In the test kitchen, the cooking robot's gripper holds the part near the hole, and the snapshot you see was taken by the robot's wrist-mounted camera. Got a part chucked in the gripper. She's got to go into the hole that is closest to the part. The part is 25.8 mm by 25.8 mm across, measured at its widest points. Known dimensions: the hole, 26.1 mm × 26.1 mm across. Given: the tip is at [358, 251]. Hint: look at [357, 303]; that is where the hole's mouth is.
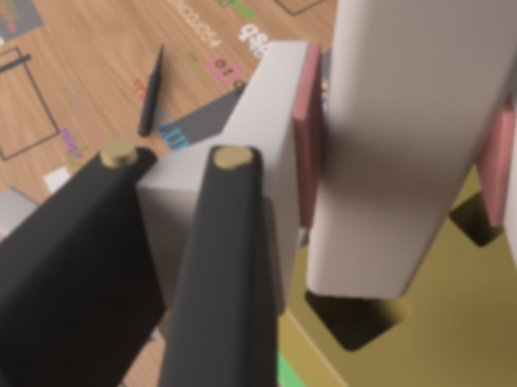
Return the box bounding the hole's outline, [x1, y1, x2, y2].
[299, 253, 416, 356]

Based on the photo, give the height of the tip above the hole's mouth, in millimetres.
38 mm

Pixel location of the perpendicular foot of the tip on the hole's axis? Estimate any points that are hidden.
[363, 249]

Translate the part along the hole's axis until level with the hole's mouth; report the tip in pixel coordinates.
[353, 305]

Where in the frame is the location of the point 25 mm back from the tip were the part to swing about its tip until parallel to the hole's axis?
[362, 203]

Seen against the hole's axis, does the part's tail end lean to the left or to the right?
right

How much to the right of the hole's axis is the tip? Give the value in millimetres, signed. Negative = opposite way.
-1

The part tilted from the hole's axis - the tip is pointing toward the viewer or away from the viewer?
away

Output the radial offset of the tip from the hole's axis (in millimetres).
1 mm
